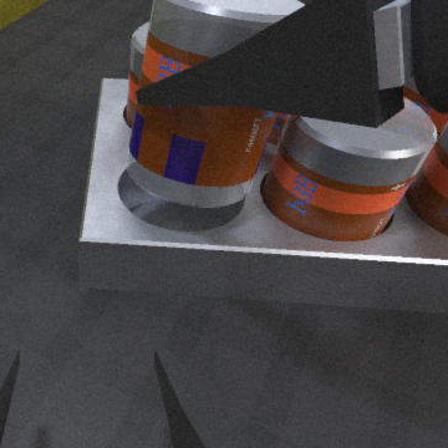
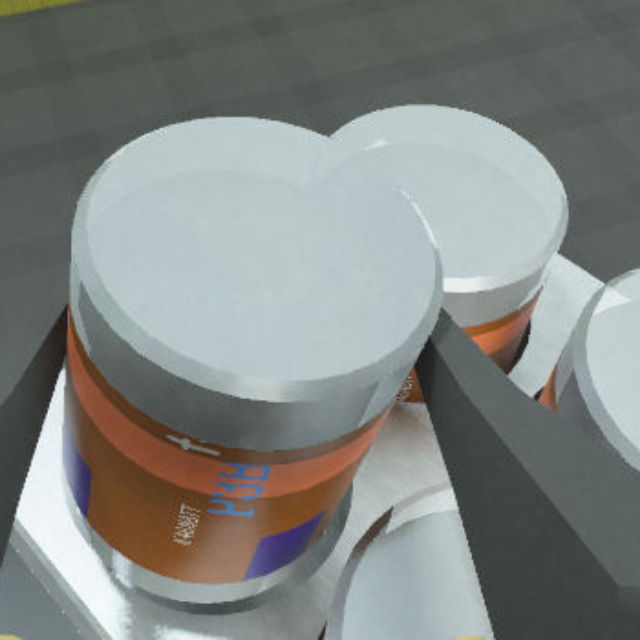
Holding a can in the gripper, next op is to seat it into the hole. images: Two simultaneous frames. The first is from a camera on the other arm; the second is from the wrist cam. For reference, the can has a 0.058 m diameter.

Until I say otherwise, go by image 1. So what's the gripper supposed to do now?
Swing the can's upper end 4° left and 9° towards the camera, pivoting on its bottom. Move the can 1.8 mm left and 4.9 mm away from the camera. Then slide it straight in.

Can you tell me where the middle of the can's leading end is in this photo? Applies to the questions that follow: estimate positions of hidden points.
(186, 176)

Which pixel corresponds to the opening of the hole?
(180, 189)

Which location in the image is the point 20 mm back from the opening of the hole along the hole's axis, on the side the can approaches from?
(187, 153)

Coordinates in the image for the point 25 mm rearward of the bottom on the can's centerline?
(200, 124)

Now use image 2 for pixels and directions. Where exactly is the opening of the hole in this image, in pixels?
(215, 470)

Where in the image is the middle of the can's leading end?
(199, 465)

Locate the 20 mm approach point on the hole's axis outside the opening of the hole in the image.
(213, 426)

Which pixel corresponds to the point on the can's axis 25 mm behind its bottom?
(217, 402)

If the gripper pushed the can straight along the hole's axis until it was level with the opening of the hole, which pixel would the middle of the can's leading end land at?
(201, 488)

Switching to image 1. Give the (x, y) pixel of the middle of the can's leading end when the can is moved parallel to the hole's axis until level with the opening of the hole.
(183, 195)

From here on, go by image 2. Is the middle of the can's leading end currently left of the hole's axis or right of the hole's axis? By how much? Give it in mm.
3.3 mm left

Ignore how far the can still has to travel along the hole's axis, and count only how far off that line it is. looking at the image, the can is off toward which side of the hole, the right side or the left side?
the left side
